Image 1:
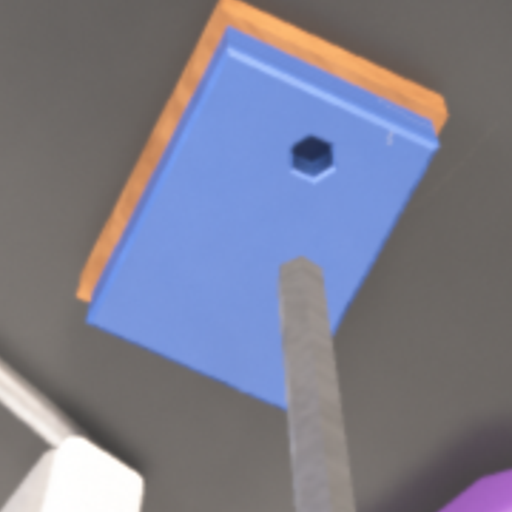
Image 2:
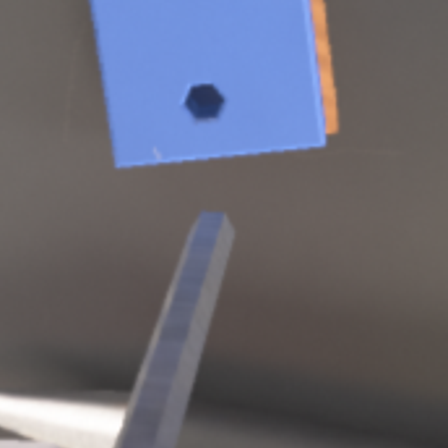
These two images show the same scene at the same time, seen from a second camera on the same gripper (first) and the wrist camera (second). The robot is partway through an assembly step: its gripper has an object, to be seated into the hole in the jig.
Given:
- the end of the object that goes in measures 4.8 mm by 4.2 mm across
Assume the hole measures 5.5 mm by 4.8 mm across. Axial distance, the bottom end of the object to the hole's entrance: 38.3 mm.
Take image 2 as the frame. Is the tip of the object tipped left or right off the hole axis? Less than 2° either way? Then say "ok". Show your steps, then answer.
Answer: Tip at [213, 229]
30 mm back along its center line: [172, 357]
If it were straight, that would be at [190, 368]
The difference has a component of 19.3 px left
At about 11.3 px/mm, that's 19.3 / 11.3 = 1.7 mm
Its tail end leans asin(1.7 / 30) = 3° that way, so its tip points right
So: right
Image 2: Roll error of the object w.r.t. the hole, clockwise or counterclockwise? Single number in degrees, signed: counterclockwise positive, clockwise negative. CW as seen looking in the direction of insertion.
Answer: -9
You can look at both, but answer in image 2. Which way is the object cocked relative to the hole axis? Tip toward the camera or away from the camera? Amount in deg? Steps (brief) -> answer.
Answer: If it were straight, the object would be seen about 24° from end-on
It's seen about 23° from end-on
Its tail end leans 24 - 23 = 1° toward the camera, so its tip points away from the camera
So: 1° away
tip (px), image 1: [299, 275]
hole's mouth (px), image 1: [312, 158]
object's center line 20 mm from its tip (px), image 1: [311, 388]
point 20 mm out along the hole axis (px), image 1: [319, 226]
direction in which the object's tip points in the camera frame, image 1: [-0.01, -0.34, 0.94]
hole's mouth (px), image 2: [203, 102]
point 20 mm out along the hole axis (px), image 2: [191, 158]
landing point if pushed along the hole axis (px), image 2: [233, 110]
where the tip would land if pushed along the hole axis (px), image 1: [290, 135]
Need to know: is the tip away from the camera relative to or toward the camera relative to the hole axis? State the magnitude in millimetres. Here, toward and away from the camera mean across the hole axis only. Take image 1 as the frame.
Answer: 3.1 mm toward
